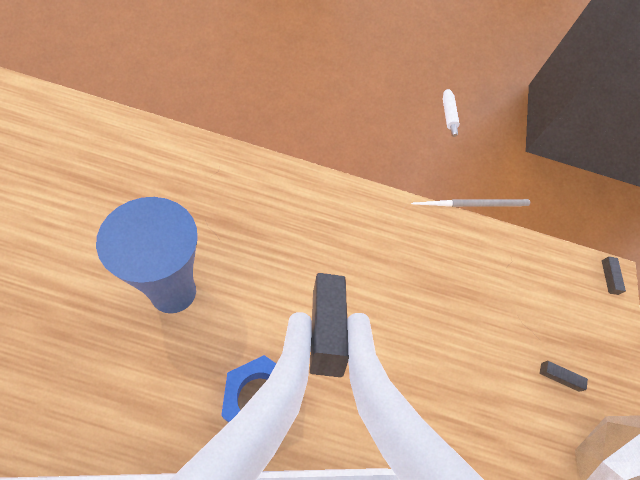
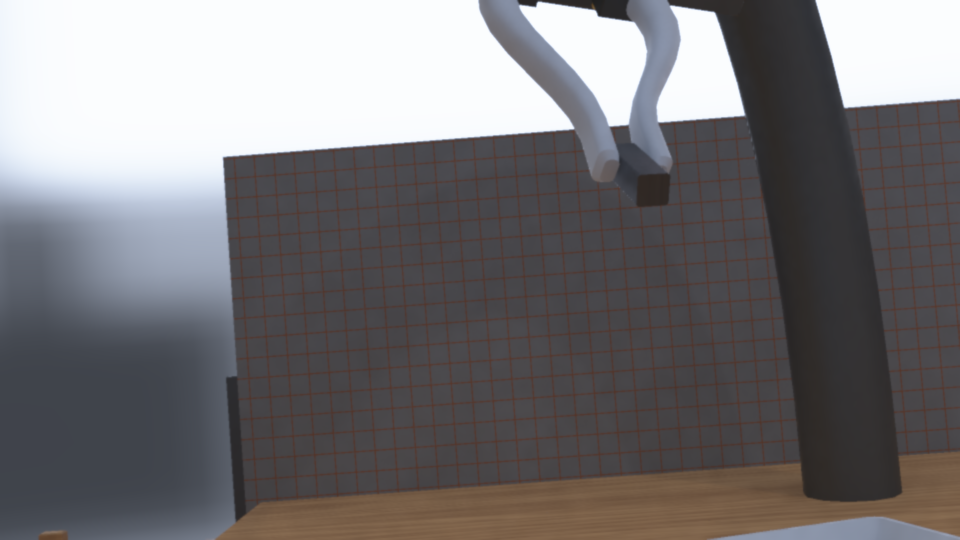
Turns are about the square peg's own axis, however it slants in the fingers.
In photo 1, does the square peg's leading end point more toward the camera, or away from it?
away
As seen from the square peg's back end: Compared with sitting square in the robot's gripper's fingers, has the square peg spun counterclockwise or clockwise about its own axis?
clockwise
